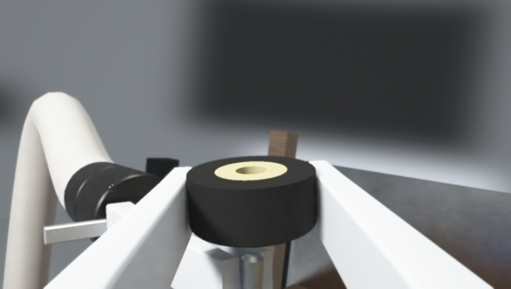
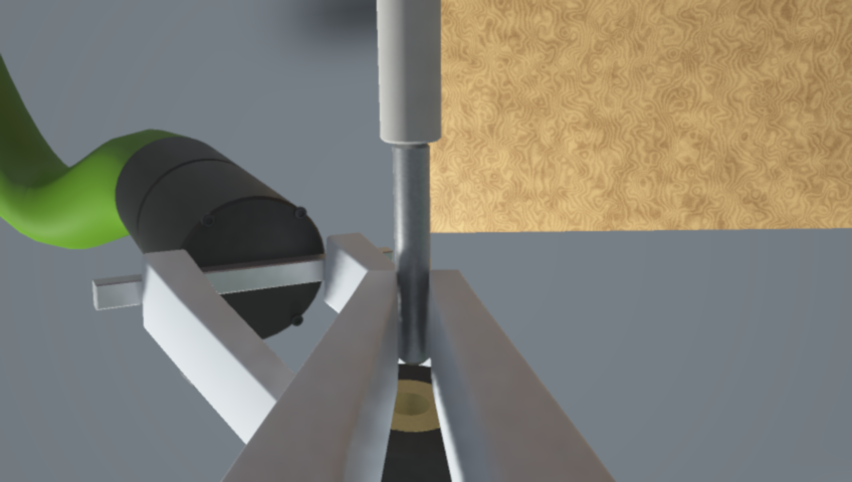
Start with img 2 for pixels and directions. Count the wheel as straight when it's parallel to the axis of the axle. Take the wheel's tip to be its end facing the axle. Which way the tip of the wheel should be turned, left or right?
It should be turned to the left.
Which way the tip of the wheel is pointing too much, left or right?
It points too much to the right.
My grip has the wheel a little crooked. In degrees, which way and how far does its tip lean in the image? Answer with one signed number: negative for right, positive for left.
-5°
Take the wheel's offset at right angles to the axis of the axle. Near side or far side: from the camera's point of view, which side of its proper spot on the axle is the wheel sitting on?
Far side
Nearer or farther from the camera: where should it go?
nearer
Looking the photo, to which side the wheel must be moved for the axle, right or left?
Right
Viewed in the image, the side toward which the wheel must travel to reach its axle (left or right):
Right
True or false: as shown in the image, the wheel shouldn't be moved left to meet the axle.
True
